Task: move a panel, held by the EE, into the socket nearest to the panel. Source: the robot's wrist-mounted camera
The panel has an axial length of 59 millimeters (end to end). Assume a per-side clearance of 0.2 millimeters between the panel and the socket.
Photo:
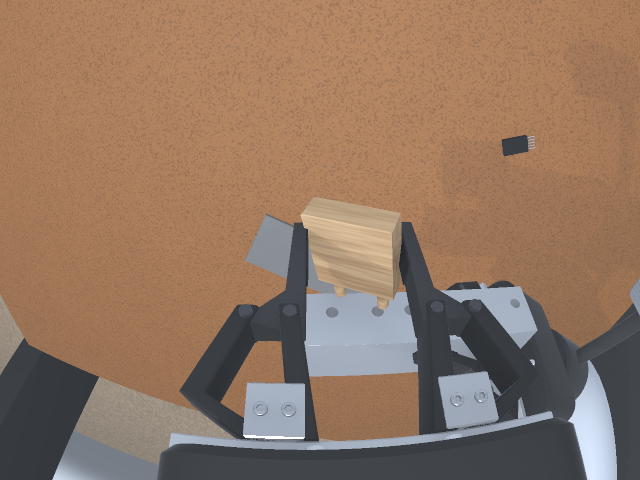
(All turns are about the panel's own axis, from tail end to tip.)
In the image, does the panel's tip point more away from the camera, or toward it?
away
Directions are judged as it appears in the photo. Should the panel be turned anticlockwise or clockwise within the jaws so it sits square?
anticlockwise
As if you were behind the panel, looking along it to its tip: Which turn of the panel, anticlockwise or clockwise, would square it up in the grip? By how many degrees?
27° anticlockwise
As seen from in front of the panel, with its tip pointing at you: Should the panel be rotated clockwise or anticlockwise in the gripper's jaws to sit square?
clockwise
